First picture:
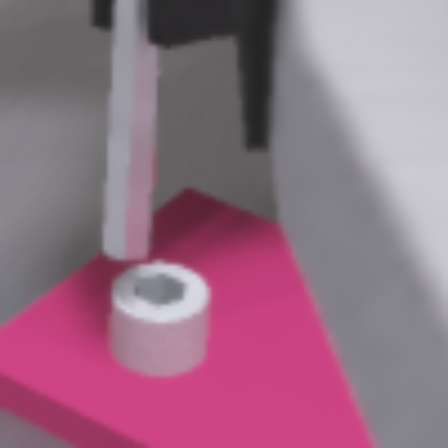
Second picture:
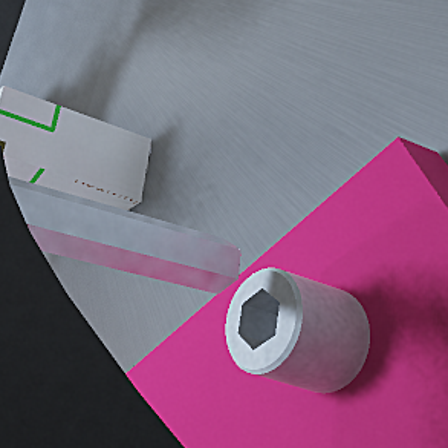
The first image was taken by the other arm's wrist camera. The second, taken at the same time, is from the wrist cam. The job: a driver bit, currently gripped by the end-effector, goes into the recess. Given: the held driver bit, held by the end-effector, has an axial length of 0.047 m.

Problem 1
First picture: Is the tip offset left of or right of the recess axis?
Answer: Left

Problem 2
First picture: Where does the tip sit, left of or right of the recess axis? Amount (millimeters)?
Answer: Left, 4.4 mm

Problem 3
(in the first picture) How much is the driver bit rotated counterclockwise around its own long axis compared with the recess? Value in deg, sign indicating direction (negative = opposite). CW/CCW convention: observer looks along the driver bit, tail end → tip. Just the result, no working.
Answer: 0.0

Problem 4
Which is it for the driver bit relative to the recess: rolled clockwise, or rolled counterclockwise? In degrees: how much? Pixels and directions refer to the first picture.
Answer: 0.0°

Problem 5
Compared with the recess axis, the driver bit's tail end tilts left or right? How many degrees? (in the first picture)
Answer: Right, 1.5°

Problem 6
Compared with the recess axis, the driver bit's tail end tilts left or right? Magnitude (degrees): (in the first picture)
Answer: Right, 1.5°

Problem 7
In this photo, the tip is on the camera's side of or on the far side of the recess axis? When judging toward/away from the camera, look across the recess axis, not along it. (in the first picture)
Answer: Camera's side

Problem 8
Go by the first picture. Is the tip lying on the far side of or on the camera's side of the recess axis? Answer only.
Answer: Camera's side

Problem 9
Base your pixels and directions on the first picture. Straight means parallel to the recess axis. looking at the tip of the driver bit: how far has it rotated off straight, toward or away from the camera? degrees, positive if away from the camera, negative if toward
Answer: -8.8°

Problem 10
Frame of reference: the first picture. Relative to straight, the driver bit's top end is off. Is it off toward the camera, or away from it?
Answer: away

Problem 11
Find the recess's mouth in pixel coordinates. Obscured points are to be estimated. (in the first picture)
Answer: [160, 289]

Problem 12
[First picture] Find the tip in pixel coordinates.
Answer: [126, 251]

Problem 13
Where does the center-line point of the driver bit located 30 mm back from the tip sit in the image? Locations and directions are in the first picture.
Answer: [138, 25]

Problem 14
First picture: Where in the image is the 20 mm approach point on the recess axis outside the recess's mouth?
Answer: [164, 154]

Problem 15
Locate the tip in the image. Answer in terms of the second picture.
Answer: [223, 266]

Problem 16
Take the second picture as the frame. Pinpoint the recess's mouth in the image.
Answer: [257, 318]

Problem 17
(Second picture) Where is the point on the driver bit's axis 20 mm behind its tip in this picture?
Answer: [64, 224]

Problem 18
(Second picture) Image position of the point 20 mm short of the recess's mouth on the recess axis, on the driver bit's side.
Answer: [97, 268]

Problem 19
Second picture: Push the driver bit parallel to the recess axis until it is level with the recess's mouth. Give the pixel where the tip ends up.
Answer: [270, 281]

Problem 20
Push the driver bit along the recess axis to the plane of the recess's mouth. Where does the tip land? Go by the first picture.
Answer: [125, 291]
